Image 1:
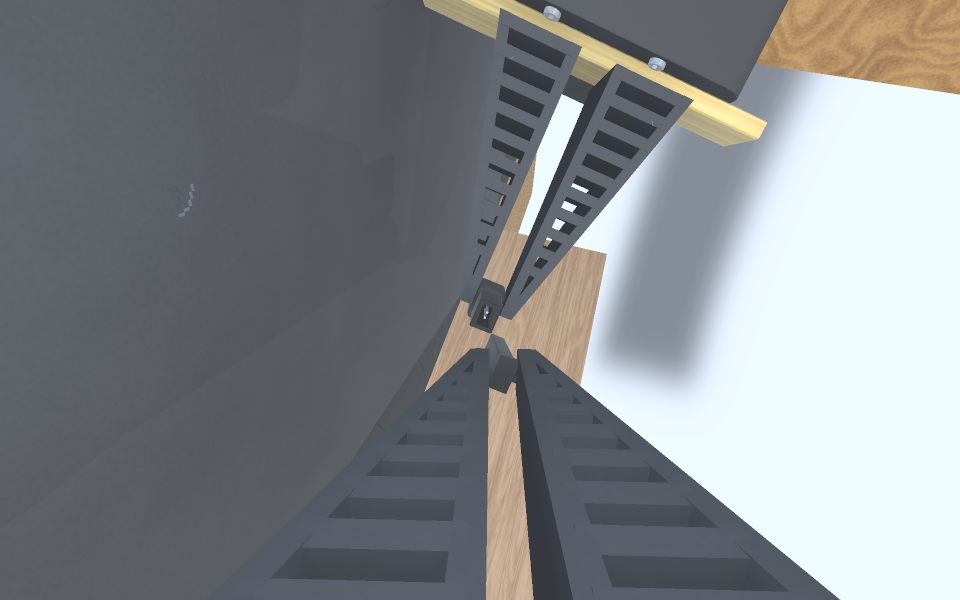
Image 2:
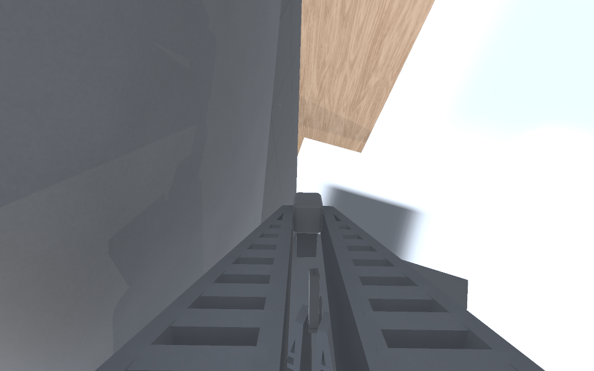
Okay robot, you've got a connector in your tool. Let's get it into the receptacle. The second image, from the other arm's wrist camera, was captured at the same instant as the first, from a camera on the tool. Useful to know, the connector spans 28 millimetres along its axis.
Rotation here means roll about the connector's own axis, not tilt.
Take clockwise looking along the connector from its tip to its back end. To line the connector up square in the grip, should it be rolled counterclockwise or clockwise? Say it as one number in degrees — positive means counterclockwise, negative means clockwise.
-22

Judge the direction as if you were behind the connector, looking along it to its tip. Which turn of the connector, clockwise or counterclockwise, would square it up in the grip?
counterclockwise

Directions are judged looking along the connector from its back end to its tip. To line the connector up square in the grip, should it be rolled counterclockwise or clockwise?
counterclockwise
